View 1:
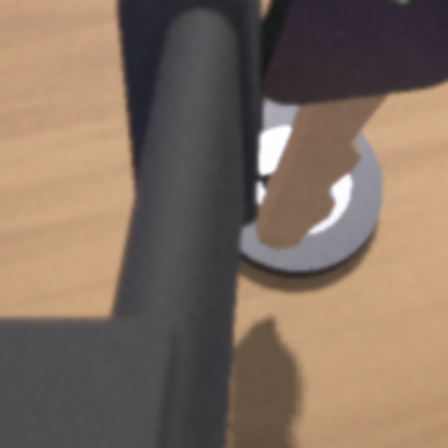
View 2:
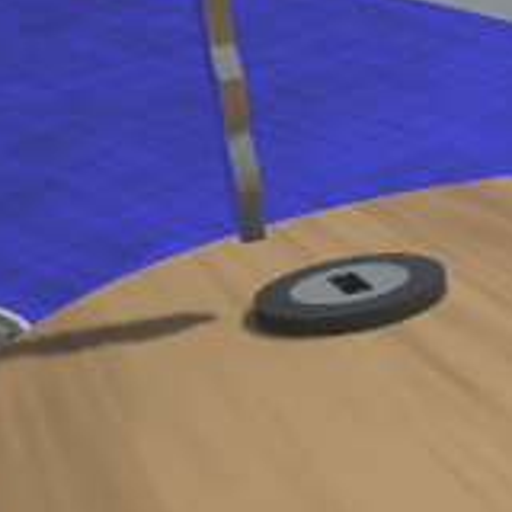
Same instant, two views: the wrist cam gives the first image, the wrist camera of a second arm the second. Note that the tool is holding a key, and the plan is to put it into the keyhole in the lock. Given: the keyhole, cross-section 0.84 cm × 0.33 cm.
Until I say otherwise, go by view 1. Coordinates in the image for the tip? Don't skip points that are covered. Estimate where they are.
(284,237)

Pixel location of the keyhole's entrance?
(294,179)

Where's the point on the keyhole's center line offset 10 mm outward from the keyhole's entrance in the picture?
(306,139)

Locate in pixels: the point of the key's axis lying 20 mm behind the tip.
(324,147)

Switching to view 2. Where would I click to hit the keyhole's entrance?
(350,283)

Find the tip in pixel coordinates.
(252,239)

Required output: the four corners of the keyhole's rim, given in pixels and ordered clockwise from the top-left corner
(325,278), (352,271), (375,288), (347,296)

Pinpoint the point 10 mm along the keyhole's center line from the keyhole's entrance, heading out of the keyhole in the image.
(335,200)

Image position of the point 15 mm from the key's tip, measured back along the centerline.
(230,112)

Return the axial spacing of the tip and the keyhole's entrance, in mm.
7

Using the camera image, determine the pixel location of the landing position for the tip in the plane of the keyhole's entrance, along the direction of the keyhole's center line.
(262,292)

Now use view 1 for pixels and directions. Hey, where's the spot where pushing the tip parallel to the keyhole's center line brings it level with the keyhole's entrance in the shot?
(276,261)

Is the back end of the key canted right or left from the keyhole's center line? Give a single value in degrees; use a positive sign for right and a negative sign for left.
3

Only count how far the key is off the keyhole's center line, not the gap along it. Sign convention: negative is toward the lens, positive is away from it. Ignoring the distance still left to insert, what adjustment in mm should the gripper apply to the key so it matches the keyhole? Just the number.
10

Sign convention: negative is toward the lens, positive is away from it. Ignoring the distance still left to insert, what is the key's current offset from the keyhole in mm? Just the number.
-10

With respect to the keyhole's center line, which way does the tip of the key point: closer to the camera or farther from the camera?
Closer

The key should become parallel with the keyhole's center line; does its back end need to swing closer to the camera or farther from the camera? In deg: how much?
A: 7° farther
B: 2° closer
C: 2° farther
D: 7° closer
B

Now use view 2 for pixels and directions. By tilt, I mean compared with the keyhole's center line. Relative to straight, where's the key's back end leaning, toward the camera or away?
It's leaning toward the camera.

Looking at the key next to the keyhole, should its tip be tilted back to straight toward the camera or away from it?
Its tip should be tilted back toward the camera.
